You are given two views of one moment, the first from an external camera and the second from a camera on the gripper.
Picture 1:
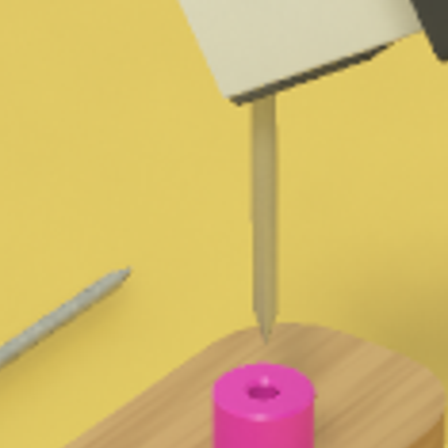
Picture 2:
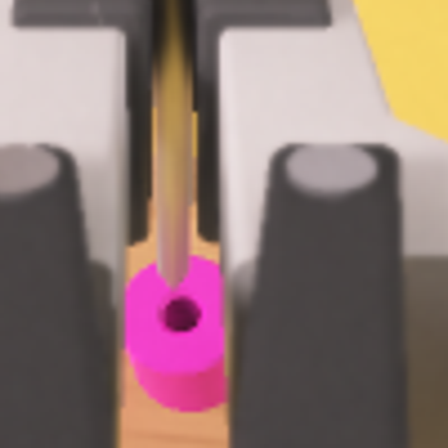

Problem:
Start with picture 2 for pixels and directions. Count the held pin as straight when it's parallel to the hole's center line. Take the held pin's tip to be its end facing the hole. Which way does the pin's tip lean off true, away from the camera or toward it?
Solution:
Toward
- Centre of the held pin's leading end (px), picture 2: (173, 288)
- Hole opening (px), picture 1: (263, 389)
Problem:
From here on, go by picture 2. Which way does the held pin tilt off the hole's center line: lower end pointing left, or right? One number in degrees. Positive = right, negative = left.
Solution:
-7
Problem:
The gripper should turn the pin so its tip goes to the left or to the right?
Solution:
So the tip goes to the right.
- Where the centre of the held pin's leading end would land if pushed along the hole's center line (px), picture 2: (181, 314)
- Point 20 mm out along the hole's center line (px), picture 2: (156, 227)
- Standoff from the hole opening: 6.7 mm
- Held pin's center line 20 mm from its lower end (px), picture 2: (173, 180)
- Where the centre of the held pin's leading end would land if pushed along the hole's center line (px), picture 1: (265, 389)
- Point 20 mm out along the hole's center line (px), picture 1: (265, 248)
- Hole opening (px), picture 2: (181, 312)
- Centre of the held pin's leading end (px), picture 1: (266, 343)
